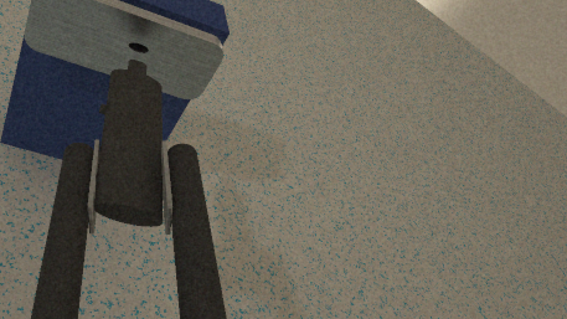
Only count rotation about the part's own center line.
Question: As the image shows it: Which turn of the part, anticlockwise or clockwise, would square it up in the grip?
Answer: anticlockwise
